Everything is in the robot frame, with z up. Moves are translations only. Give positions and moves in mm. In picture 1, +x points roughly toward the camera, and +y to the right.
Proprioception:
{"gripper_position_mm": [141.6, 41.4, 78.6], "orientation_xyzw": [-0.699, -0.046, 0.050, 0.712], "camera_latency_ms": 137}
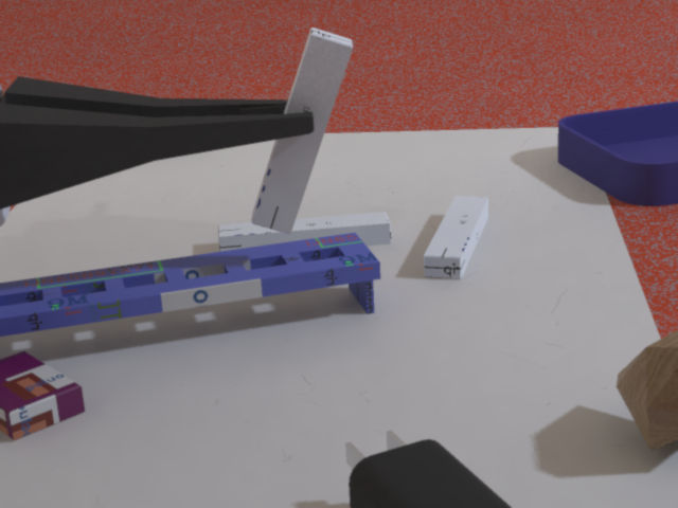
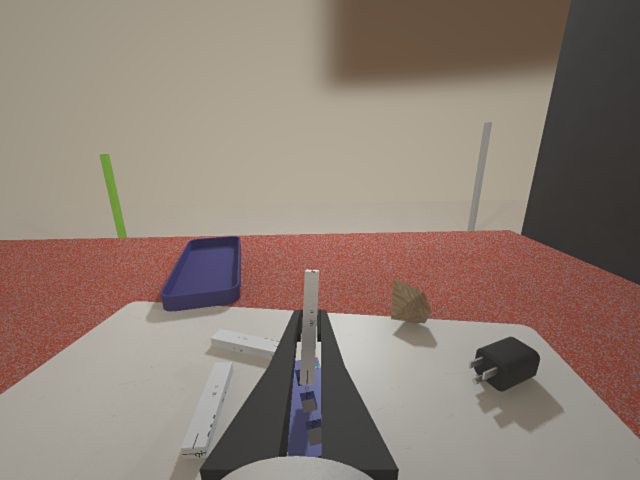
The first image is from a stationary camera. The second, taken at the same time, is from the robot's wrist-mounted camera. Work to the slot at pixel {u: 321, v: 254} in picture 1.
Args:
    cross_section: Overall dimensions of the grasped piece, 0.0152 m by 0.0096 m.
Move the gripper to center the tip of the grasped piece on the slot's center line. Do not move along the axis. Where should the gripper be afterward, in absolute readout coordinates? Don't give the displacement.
[135.0, 59.0, 78.6]
